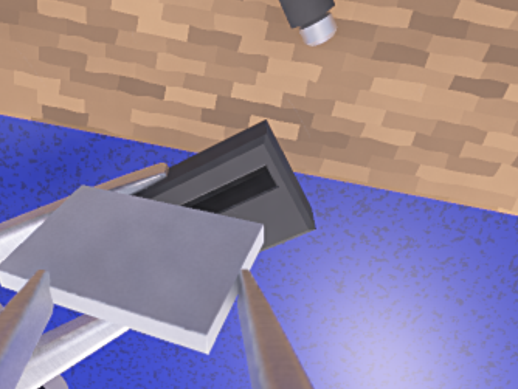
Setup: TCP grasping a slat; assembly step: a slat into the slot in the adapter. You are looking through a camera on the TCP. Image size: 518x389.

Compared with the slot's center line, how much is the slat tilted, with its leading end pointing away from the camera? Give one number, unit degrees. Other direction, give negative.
-16
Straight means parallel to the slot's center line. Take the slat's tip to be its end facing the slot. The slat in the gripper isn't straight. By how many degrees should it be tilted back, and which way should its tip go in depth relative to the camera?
16°, tip away from the camera
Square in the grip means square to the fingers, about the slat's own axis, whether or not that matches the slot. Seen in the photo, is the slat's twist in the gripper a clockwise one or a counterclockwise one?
It's a counterclockwise twist.
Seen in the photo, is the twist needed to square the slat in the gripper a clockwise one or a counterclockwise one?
It's a clockwise twist.
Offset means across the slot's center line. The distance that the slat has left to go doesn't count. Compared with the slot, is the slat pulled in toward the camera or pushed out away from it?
Pulled in
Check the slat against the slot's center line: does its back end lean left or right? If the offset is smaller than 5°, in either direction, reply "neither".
Left
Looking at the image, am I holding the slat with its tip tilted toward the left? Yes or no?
No
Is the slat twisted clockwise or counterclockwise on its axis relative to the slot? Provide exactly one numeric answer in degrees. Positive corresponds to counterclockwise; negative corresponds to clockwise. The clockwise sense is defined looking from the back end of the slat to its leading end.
-29
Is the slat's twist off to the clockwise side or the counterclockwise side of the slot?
clockwise
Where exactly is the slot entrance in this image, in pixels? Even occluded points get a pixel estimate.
(185, 215)
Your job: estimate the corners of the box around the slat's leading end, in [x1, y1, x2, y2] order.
[82, 184, 264, 241]
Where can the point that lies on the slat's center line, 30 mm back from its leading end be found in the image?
(112, 283)
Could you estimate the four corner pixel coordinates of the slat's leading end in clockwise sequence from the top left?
(82, 184), (264, 223), (263, 241), (86, 200)
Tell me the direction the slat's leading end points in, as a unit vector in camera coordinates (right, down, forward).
[0.41, -0.58, 0.70]
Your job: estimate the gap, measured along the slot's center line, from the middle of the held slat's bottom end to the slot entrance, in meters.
0.0105 m
